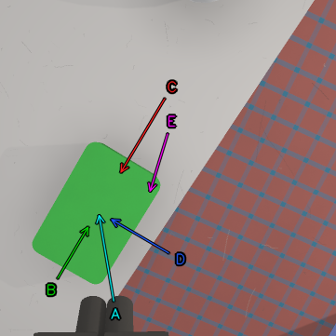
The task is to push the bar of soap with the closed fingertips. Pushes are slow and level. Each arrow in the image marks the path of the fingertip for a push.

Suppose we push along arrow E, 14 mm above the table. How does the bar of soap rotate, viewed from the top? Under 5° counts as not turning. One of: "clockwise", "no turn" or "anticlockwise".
clockwise
